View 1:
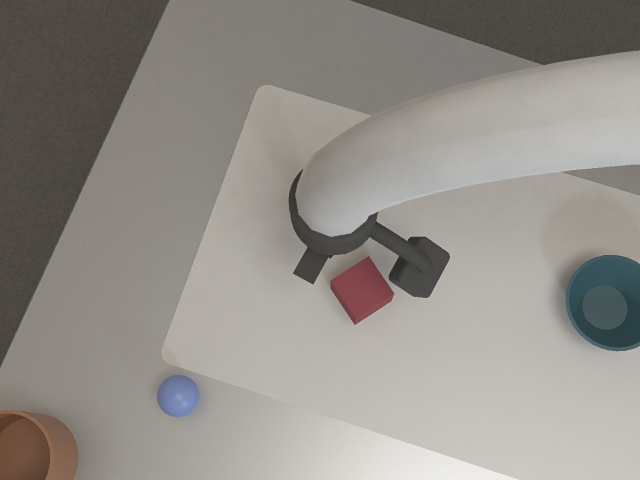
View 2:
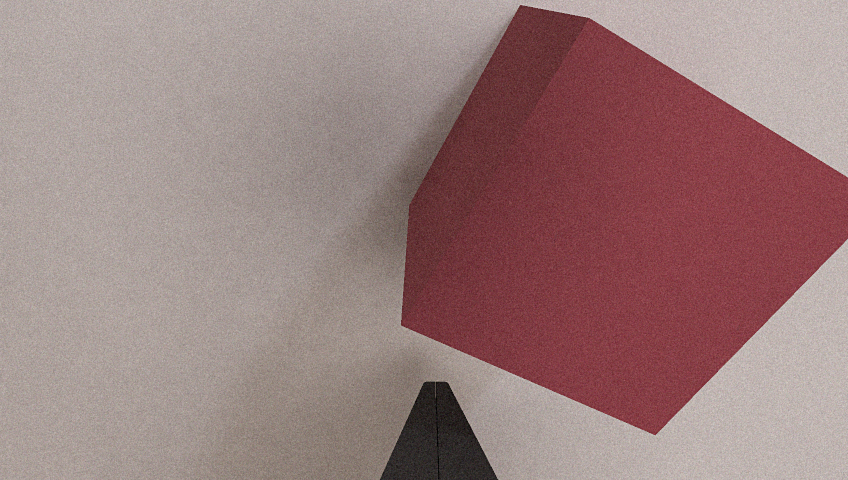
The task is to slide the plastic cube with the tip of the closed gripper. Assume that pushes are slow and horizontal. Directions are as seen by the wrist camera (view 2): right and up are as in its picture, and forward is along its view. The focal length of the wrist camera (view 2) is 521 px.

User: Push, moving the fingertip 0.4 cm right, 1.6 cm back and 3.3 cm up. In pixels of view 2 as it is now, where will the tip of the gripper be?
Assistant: (462, 233)

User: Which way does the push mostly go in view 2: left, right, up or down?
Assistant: up

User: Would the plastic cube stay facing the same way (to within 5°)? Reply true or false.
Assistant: false

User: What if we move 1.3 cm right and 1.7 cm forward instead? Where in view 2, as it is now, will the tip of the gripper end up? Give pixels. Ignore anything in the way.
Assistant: (486, 374)

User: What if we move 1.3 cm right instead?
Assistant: (497, 394)
